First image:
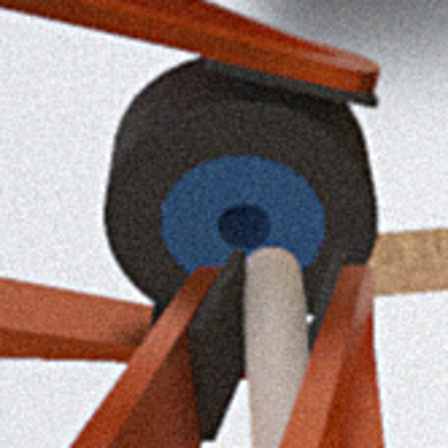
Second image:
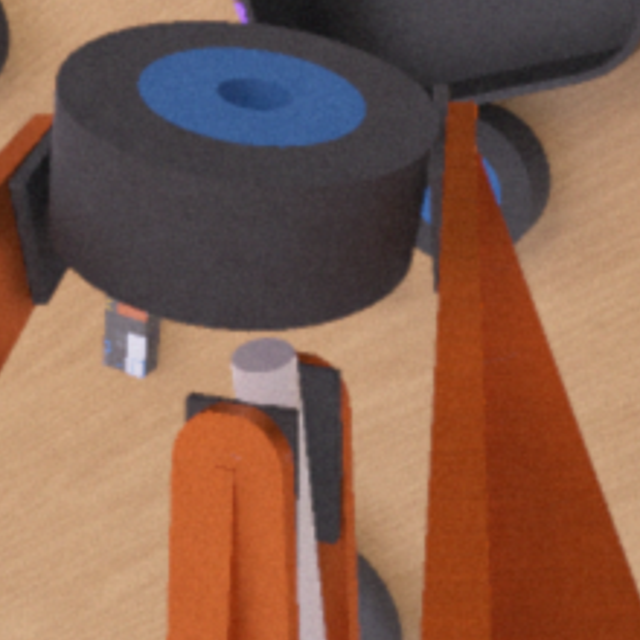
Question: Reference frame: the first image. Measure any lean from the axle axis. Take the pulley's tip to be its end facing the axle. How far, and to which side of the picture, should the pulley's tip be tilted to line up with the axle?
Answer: 2° to the right
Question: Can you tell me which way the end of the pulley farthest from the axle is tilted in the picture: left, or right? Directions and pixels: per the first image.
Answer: Right
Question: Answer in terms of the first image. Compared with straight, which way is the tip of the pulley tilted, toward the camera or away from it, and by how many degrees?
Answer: Away from the camera, 13°
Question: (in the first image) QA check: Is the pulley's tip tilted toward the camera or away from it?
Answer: The tip is tilted 13° away from the camera.
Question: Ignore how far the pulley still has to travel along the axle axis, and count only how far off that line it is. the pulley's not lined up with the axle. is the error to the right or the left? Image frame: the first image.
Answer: to the left
